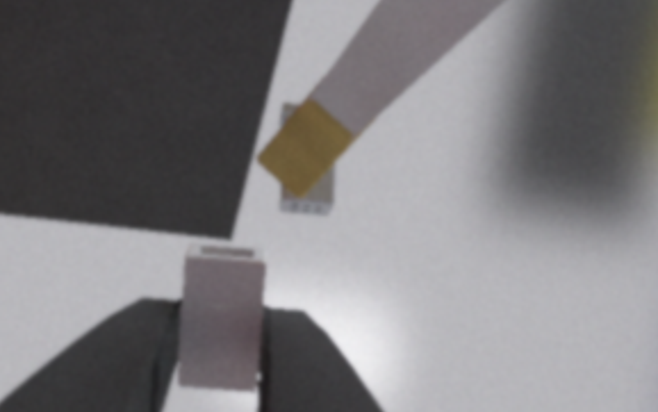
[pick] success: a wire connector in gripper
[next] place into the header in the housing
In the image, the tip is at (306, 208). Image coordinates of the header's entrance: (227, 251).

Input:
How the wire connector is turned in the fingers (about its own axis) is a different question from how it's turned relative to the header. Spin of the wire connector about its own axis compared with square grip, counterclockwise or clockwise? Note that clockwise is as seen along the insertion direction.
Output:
Counterclockwise
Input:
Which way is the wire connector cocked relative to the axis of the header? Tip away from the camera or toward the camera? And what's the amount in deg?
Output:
Toward, 31.4°
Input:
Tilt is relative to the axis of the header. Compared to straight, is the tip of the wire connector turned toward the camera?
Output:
Yes
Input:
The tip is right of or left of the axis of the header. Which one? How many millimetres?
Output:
Right, 13 mm
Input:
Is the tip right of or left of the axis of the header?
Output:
Right
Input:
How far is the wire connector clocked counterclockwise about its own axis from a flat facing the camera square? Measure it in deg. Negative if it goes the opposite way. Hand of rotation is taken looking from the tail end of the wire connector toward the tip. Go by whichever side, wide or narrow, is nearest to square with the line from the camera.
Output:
5.2
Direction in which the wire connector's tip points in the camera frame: [-0.08, 0.96, -0.28]
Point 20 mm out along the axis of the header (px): (234, 138)
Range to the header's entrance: 16.1 cm
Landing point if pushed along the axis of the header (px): (301, 261)
